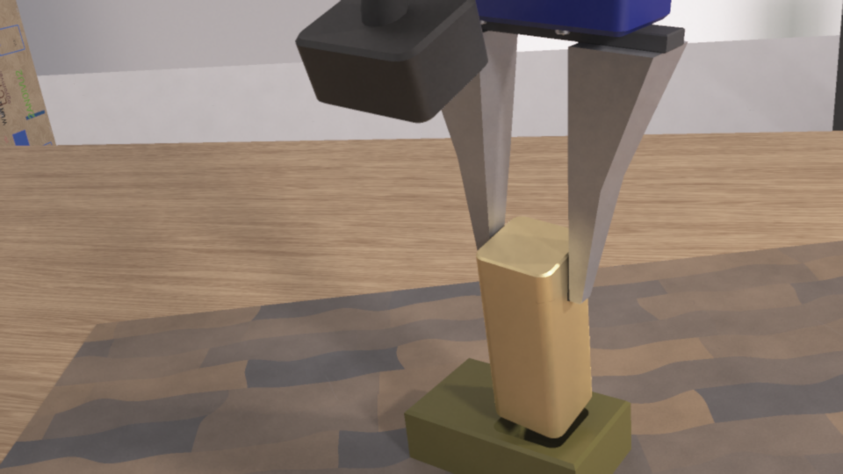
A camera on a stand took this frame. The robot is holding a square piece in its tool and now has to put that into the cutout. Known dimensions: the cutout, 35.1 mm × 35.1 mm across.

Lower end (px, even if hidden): [544, 403]
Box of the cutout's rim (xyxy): [489, 391, 593, 450]
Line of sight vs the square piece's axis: 45°
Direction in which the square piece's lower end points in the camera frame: [0.14, 0.83, 0.54]
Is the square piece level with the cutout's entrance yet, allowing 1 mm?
No
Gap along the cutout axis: 8.4 mm
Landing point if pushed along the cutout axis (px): [545, 419]
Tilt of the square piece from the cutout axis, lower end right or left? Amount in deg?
1° right
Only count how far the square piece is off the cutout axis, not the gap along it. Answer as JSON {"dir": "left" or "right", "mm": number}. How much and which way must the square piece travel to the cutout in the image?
{"dir": "left", "mm": 1.6}
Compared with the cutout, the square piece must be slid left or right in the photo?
Left
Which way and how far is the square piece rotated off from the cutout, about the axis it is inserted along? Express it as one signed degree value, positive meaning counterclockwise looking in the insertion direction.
-2°
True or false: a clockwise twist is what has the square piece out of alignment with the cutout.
True
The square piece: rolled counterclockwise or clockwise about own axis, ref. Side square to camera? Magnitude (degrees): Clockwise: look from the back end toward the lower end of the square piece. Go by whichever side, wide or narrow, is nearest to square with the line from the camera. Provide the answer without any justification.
34° clockwise
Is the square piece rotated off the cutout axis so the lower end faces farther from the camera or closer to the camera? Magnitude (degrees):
11° farther
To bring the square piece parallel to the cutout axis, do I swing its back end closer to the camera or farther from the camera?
Farther
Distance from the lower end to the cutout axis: 1.6 mm
